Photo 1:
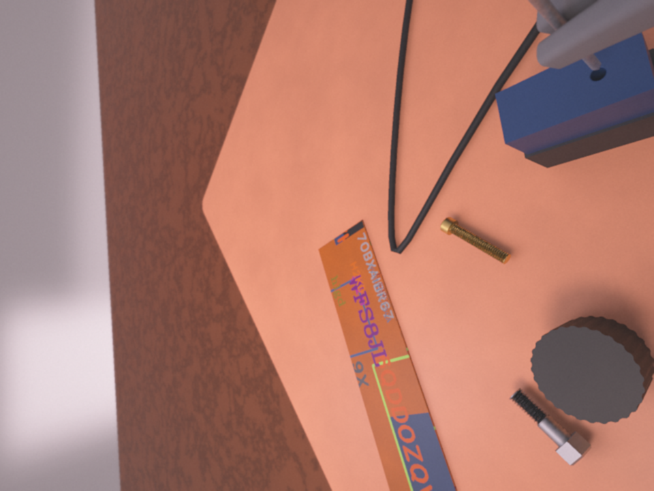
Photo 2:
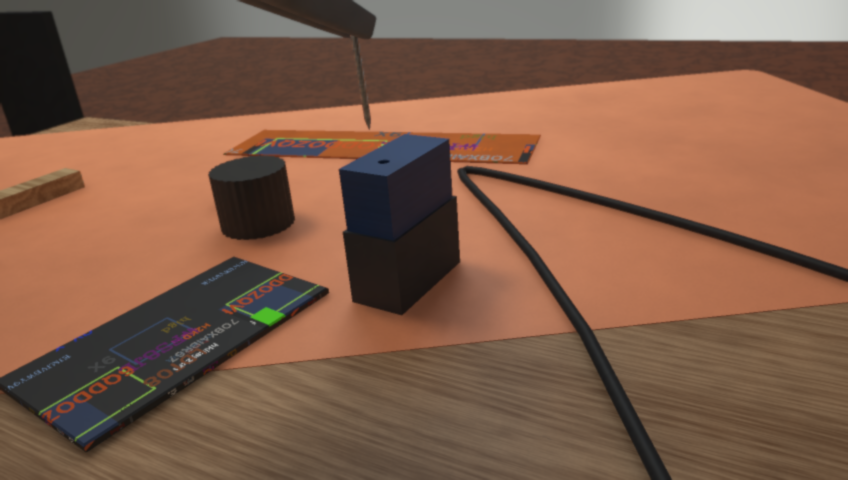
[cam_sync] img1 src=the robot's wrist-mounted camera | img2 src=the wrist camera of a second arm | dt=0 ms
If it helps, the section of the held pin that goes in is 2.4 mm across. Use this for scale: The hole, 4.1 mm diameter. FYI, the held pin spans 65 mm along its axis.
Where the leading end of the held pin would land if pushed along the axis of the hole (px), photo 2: [373, 162]
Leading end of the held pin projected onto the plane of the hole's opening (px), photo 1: [607, 81]
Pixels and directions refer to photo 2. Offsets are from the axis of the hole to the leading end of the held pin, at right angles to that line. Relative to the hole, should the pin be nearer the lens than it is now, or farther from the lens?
Nearer
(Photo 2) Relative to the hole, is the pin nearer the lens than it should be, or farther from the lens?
Farther
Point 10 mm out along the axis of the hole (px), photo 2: [380, 133]
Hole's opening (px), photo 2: [383, 161]
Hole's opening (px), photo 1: [598, 74]
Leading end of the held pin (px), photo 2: [369, 129]
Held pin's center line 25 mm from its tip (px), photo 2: [357, 55]
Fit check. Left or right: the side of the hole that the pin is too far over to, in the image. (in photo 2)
Left
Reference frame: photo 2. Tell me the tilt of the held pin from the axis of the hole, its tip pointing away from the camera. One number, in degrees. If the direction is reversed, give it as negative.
-3
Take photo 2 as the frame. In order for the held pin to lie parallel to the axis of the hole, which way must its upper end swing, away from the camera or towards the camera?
Towards
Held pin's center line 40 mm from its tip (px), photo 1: [556, 20]
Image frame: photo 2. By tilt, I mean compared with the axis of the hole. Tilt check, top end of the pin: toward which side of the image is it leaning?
Left
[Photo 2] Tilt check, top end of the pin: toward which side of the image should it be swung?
Right
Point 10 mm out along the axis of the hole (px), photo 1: [590, 63]
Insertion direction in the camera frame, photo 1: [0.74, 0.00, 0.67]
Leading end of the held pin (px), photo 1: [598, 68]
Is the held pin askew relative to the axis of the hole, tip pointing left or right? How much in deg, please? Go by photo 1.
0°
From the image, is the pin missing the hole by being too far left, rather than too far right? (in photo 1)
No
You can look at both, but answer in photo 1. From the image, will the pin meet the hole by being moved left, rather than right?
Yes
